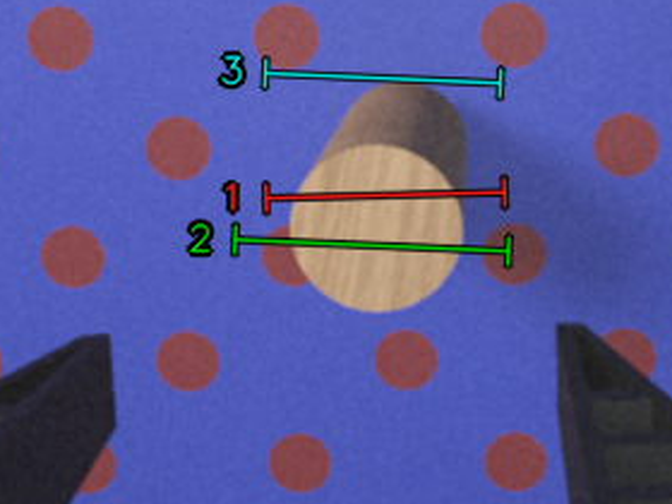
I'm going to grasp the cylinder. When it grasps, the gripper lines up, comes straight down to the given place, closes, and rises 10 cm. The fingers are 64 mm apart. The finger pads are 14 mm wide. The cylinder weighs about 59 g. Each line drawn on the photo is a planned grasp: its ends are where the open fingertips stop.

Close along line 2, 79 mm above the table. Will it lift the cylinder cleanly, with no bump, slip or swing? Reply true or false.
false
